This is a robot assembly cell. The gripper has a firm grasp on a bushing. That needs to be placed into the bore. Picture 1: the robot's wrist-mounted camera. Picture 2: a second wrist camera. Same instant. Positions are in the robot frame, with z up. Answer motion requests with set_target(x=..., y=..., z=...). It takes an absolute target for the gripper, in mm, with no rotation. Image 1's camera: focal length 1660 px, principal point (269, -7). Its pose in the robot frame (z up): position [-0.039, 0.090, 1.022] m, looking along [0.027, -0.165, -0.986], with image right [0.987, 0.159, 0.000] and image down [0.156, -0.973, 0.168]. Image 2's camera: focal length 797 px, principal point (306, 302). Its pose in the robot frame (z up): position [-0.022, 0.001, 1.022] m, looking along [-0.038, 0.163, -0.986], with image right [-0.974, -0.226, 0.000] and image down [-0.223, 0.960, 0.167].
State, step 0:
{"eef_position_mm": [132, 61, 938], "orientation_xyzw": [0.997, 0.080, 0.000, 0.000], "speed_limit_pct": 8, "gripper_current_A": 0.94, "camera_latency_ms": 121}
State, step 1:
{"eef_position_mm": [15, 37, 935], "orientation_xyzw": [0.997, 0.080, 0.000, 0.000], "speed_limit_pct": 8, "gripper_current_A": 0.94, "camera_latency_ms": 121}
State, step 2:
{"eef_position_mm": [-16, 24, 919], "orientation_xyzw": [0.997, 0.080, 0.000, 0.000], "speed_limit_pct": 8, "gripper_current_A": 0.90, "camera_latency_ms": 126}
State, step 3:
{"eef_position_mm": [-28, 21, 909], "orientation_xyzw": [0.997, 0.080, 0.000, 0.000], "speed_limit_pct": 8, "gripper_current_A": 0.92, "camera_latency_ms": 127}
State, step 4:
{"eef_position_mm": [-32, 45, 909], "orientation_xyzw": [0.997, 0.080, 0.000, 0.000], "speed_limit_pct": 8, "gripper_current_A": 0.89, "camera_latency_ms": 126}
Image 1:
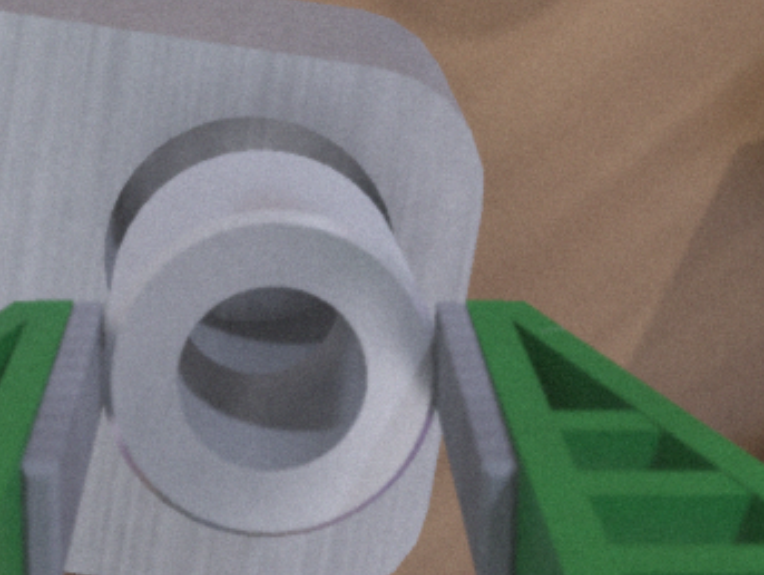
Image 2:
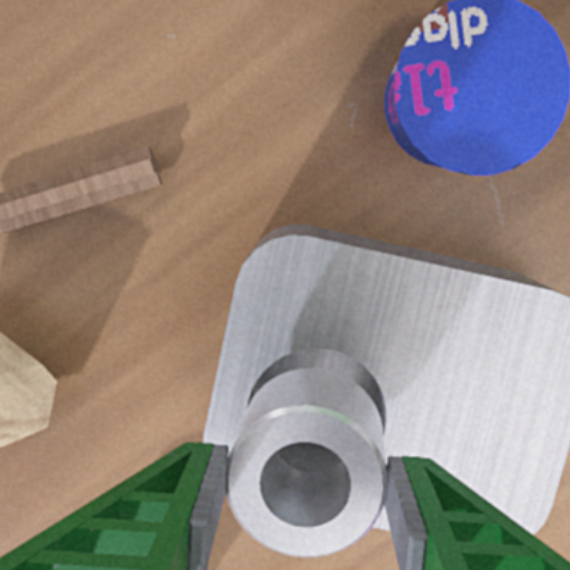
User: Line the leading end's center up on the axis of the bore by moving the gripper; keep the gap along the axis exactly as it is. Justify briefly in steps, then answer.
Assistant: Now at [-32, 45, 909]
Move by [-1, 0, 0]
x: -32 - 1 = -33
y: 45 + 0 = 45
z: 909 + 0 = 909
Answer: set_target(x=-33, y=45, z=909)
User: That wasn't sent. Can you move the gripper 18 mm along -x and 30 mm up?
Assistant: set_target(x=-50, y=45, z=939)
